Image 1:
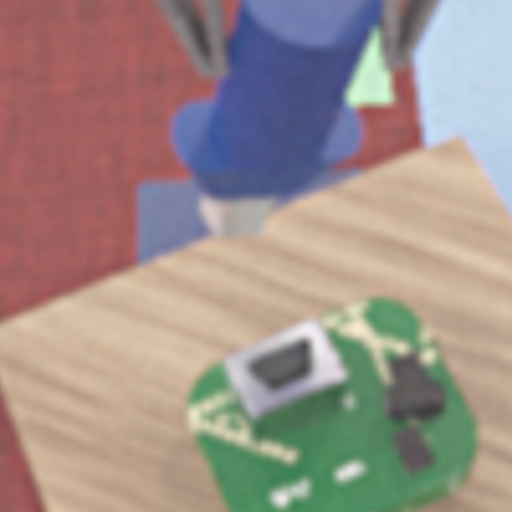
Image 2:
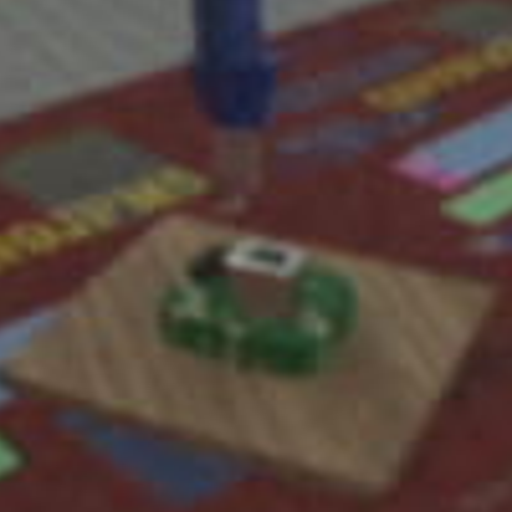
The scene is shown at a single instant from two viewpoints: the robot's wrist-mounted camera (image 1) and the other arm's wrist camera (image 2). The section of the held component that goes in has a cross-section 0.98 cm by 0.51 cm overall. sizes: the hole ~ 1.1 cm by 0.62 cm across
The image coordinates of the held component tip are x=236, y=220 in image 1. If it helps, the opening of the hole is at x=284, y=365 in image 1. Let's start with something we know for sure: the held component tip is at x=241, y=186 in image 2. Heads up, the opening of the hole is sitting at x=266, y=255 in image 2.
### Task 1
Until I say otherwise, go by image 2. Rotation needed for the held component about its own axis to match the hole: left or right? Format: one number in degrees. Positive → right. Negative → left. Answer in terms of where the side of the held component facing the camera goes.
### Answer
15

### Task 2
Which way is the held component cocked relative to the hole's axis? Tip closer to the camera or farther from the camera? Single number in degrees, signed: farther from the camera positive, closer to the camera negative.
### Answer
-11

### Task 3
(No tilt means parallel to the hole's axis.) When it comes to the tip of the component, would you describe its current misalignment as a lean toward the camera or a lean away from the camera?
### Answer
Toward

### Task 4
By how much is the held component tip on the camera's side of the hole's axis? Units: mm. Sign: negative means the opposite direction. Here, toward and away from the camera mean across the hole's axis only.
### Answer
12.6

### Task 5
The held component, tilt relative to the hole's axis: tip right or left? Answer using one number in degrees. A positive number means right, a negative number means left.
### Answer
5

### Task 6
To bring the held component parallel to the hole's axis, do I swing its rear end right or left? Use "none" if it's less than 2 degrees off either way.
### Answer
Right
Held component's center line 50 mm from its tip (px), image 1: x=302, y=30
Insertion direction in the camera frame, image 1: [0.04, 0.47, 0.88]
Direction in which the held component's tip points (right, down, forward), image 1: [-0.15, 0.42, 0.90]
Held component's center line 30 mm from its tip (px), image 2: x=229, y=44
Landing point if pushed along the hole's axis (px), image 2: x=241, y=284
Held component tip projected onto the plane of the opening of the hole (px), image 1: x=245, y=291
